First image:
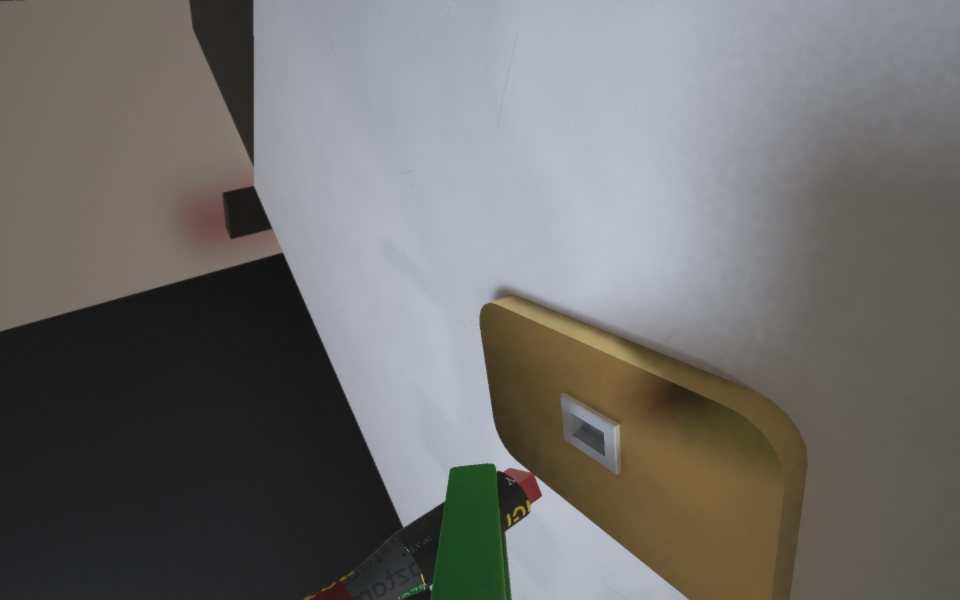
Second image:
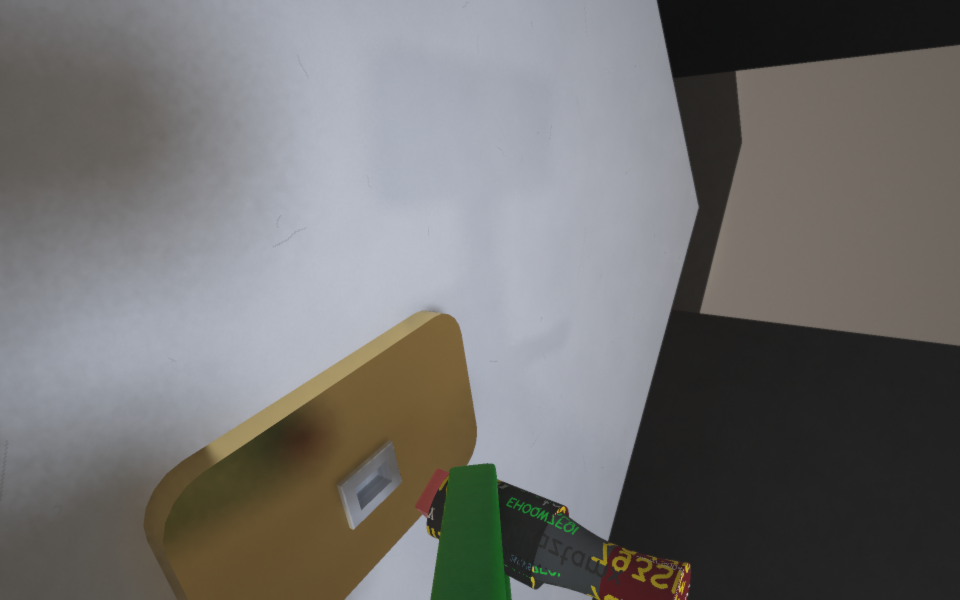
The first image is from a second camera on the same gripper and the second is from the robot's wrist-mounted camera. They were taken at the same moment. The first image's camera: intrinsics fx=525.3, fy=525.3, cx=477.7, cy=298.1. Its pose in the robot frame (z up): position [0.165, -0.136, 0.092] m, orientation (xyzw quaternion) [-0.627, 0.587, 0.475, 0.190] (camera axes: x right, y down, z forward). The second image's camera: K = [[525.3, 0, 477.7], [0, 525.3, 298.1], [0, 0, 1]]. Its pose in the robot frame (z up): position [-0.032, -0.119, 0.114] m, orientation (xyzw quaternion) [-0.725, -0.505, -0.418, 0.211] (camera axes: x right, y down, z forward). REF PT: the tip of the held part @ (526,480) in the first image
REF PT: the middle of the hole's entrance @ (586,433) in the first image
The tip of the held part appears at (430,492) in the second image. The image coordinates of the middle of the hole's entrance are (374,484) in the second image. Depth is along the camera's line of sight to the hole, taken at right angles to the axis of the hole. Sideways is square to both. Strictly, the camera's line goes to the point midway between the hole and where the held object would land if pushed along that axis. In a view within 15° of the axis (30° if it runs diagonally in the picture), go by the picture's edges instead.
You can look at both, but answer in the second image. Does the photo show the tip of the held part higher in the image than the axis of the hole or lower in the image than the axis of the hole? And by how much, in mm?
Higher, 4.0 mm

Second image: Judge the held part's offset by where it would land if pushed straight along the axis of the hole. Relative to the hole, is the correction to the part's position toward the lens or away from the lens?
Away from the lens

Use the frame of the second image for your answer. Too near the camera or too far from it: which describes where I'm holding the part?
Too near the camera.

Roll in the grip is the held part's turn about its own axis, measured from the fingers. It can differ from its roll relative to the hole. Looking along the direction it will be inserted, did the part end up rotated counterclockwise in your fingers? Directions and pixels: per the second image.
Yes

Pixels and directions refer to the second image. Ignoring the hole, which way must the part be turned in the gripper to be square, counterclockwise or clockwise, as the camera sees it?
It must be turned clockwise in the gripper.

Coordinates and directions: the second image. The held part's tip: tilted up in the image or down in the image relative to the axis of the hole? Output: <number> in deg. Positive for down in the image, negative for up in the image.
-1

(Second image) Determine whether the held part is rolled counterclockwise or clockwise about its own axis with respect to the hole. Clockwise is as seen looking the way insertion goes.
Counterclockwise

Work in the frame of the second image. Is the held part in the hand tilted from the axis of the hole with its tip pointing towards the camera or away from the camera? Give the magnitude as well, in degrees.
Away, 2°

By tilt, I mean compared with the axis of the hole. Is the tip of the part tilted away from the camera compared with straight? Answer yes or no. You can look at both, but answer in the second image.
yes

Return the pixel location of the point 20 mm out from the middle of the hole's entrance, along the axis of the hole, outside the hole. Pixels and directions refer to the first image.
(531,468)

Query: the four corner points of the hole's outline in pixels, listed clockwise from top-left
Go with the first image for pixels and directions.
(569,412), (603,432), (605,456), (571,434)

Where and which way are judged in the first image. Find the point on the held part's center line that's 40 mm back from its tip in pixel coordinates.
(392,572)

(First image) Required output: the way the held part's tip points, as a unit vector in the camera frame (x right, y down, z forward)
[0.80, -0.34, 0.50]

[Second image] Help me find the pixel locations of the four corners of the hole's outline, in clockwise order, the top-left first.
(354,488), (386,459), (392,480), (361,510)

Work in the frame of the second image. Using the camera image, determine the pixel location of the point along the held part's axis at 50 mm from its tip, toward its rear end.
(608,572)

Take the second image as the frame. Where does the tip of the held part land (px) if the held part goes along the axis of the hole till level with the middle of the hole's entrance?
(374,468)

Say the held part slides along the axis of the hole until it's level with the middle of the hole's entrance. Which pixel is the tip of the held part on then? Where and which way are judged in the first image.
(583,444)
